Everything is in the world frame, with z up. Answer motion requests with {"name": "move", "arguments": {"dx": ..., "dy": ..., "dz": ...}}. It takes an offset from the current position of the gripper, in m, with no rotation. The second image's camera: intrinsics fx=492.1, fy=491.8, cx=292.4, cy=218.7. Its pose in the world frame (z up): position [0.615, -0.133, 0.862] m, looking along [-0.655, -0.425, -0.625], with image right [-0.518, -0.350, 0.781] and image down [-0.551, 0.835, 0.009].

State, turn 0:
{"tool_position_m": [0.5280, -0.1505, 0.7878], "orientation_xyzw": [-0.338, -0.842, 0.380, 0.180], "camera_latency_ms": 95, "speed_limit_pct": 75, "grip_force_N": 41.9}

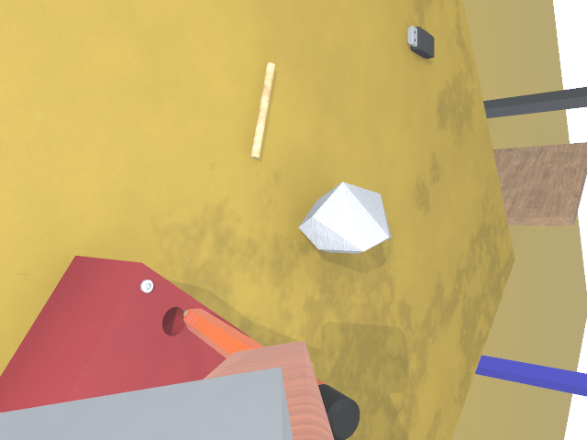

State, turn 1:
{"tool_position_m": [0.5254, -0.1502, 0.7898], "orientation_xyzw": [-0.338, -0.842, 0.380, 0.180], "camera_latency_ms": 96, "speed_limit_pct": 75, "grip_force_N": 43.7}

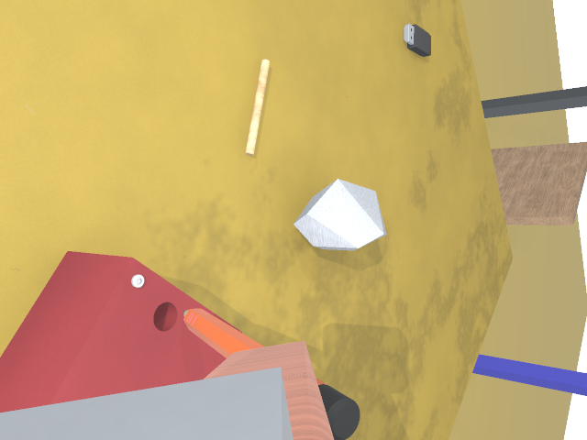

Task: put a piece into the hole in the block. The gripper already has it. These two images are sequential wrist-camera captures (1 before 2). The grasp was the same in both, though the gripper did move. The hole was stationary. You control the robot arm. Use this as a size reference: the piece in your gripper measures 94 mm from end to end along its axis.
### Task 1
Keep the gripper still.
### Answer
{"name": "move", "arguments": {"dx": 0.0000, "dy": 0.0000, "dz": 0.0000}}
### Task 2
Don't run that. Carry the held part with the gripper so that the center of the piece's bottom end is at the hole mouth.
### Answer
{"name": "move", "arguments": {"dx": 0.0036, "dy": 0.0040, "dz": -0.0035}}
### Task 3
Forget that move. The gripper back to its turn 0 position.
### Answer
{"name": "move", "arguments": {"dx": 0.0026, "dy": -0.0003, "dz": -0.0020}}
